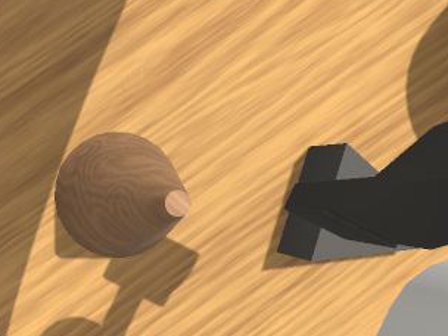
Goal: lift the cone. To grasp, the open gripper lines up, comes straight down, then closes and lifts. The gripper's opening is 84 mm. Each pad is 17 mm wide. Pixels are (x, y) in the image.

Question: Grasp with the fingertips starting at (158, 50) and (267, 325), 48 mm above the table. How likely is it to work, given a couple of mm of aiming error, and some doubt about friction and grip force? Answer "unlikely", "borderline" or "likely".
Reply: unlikely
